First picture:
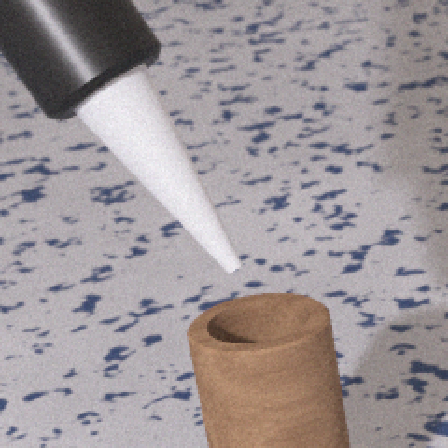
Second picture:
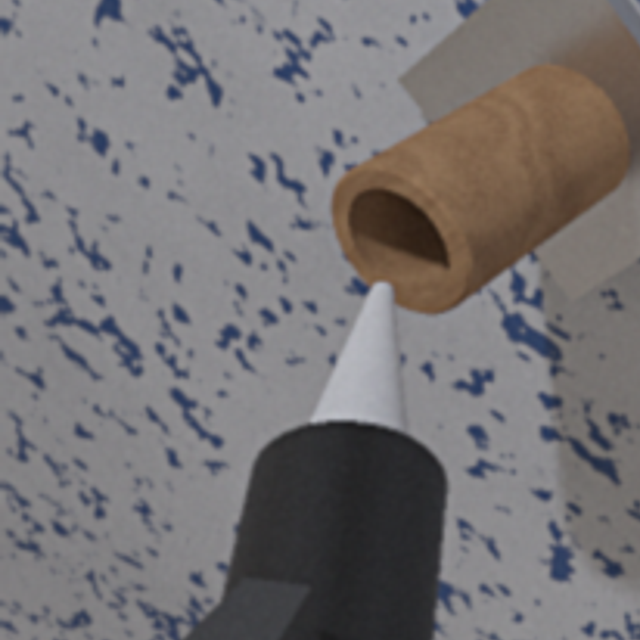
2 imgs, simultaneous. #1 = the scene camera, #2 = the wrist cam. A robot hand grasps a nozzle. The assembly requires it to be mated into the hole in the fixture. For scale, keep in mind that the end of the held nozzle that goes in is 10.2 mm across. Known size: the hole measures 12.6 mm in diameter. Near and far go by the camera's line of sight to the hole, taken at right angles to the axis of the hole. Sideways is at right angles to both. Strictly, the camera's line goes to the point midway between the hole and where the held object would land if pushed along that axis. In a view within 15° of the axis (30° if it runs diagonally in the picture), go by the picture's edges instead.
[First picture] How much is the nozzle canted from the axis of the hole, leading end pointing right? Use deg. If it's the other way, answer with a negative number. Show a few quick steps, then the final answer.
Leading end at (236, 269)
30 mm back along its center line: (89, 59)
If it were straight, that would be at (193, 28)
The difference has a component of 110.7 px left
At about 8.74 px/mm, that's 110.7 / 8.74 = 12.7 mm
Its rear end leans asin(12.7 / 30) = 25° that way, so its leading end points right
Answer: 25

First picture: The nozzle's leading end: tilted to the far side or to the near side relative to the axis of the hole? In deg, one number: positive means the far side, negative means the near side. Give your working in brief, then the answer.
If it were straight, the nozzle would be seen about 68° from end-on
It's seen about 90° from end-on
Its rear end leans 90 - 68 = 22° to the far side, so its leading end points to the near side
Answer: -22

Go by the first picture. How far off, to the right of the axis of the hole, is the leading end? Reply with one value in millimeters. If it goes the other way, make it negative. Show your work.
Leading end at (236, 269), hole at (258, 321)
Gap along the axis ≈ 6.0 mm
Pushed straight in, it lands at (243, 314)
Its miss has a component of 12.9 px left
Scale that way ≈ 8.25 px/mm
Offset = 12.9 / 8.25 = 1.6 mm
Answer: -1.6

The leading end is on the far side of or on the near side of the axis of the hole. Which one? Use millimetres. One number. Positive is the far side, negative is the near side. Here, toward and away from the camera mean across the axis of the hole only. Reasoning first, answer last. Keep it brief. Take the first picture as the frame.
The first picture: leading end at (236, 269), hole at (258, 321)
The second picture: leading end at (382, 290), hole at (398, 243)
Let g be the gap along the axis, d the offset away from the first picture's camera, and s the offset to the right in the first picture
s ≈ -1.6 mm
In the first picture it looks 6.6 mm out along the axis: 0.91 g + 0.41 d = 6.6
In the second picture it looks 3.0 mm across the axis (down is positive): 0.97 d - 0.25 s = 3.0
Solving: g = 6.0 mm, d = 2.7 mm
Answer: 2.7
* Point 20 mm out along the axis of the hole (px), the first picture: (231, 166)
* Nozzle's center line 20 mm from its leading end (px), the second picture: (360, 429)
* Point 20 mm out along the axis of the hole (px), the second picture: (256, 336)
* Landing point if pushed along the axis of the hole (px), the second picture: (421, 264)
